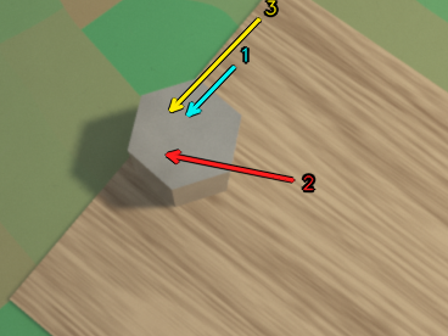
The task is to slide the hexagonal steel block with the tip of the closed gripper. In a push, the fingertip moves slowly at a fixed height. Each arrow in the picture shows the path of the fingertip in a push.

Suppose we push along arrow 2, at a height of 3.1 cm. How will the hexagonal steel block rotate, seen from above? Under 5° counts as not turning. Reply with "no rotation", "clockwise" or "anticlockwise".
clockwise
